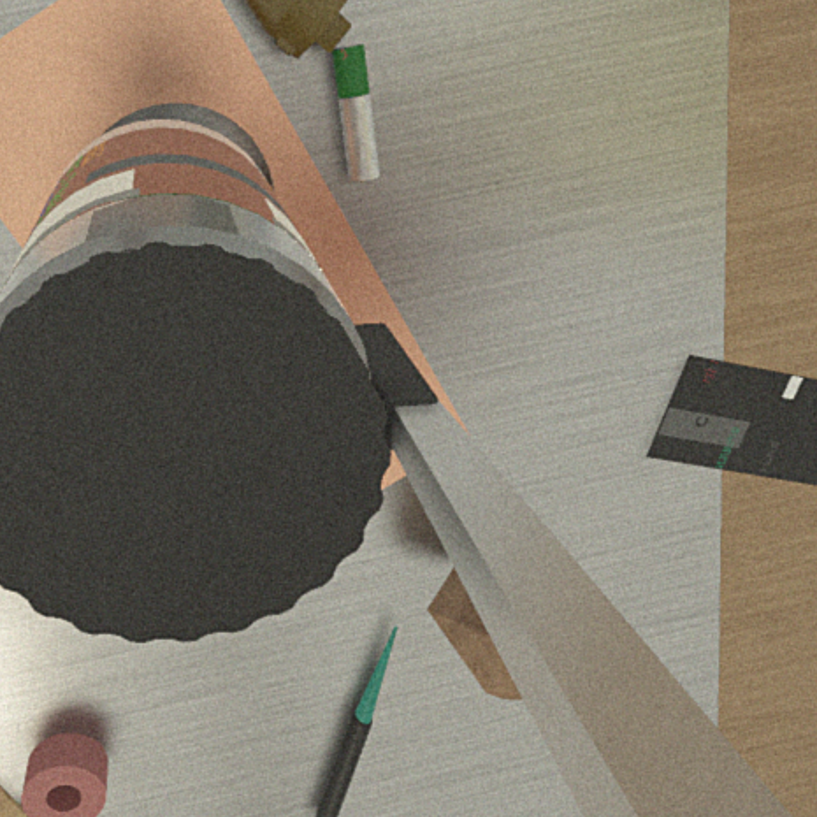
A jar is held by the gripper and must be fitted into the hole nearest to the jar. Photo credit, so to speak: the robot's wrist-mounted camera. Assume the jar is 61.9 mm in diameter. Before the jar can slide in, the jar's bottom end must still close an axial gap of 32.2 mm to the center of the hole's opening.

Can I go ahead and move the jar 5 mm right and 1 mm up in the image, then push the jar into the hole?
Not yet. Tilt the jar's tail end 5° up in the image, pivoting on its leading end. Then make that move, and slide it straight in.
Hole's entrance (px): [176, 205]
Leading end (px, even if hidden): [163, 233]
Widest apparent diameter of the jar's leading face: 214 px
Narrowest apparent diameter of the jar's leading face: 202 px
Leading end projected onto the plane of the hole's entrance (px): [162, 209]
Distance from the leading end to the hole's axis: 5 mm
